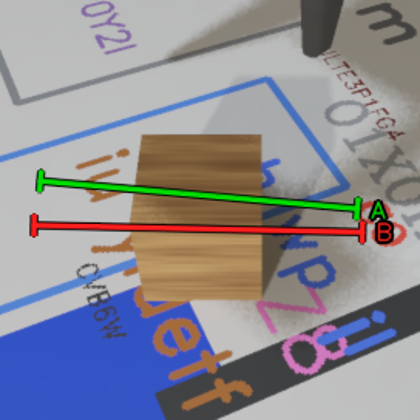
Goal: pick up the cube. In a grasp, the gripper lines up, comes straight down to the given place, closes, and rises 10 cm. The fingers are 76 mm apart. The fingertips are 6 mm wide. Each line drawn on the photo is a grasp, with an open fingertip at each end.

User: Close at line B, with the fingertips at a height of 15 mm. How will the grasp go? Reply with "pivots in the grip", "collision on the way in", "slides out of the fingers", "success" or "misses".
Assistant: success
